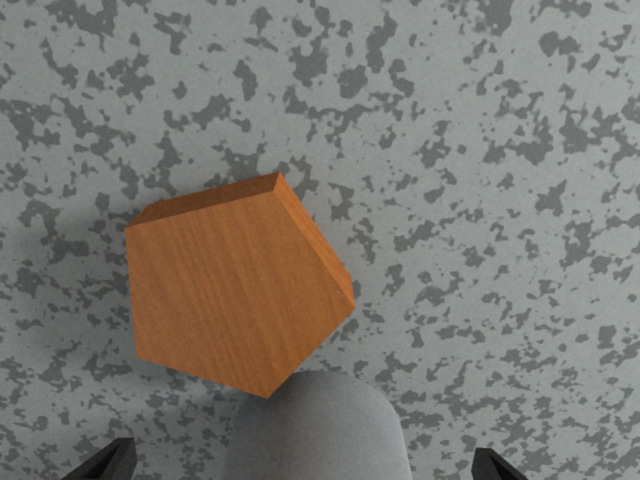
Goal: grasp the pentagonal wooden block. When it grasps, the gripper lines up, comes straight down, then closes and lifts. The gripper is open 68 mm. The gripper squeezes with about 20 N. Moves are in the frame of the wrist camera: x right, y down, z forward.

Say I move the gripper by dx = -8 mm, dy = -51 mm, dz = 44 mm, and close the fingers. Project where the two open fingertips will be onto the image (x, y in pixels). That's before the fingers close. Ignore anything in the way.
[163, 208] and [397, 216]

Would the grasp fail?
Yes

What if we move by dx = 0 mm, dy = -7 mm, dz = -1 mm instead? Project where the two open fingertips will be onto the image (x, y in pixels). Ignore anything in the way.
[134, 416] and [474, 426]

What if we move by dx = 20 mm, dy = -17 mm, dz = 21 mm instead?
[251, 344] and [528, 353]

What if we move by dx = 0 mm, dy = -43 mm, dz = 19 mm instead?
[165, 235] and [449, 245]

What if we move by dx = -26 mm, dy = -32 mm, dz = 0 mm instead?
[4, 290] and [343, 302]
